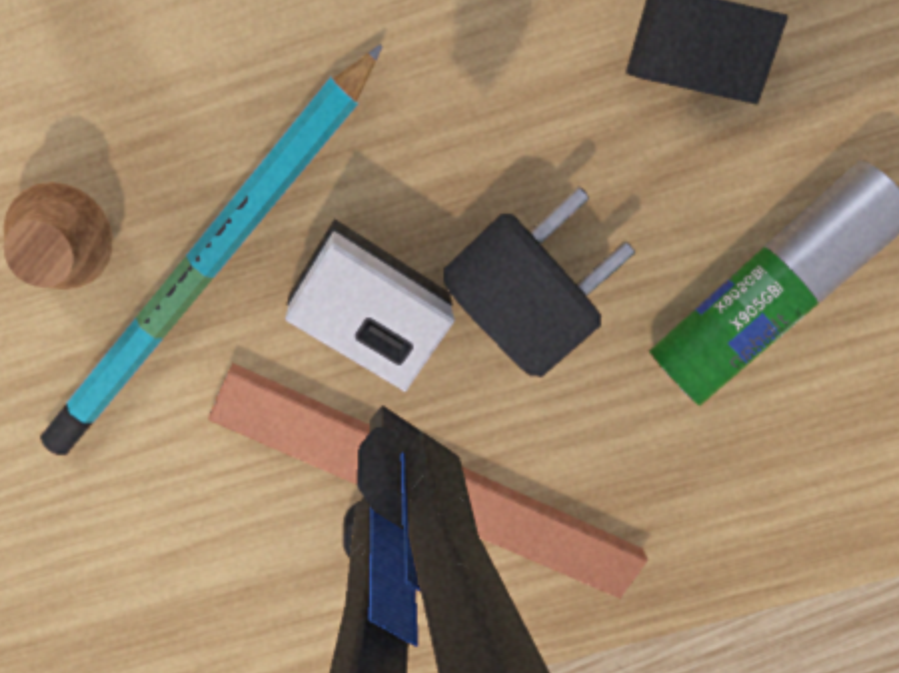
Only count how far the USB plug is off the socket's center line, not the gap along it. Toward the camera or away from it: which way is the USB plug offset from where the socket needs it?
Toward

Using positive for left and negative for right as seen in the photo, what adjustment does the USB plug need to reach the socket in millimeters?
+2 mm

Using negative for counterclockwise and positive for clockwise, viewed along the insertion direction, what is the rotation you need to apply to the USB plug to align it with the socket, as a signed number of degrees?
-4.5°

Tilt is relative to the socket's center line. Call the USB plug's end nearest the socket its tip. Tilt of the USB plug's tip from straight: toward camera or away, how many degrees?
Toward, 4.6°
